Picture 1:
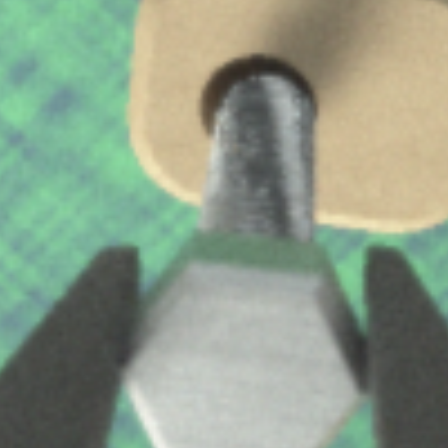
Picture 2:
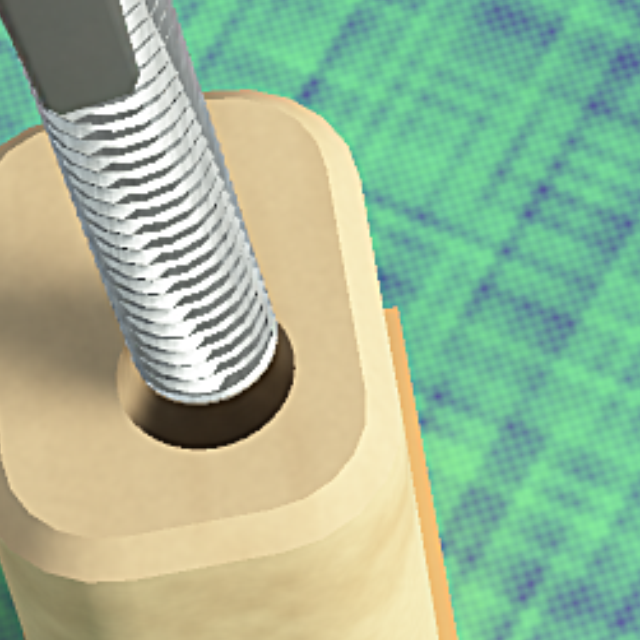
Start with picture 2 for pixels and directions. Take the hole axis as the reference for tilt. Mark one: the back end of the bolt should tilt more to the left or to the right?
right
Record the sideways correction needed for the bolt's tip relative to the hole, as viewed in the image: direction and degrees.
Left, 4°
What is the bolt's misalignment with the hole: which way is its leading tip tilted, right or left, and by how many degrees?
Right, 4 degrees
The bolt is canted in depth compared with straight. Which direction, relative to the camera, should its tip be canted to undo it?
Away from the camera
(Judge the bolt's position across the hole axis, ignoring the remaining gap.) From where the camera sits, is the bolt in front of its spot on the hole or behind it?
behind
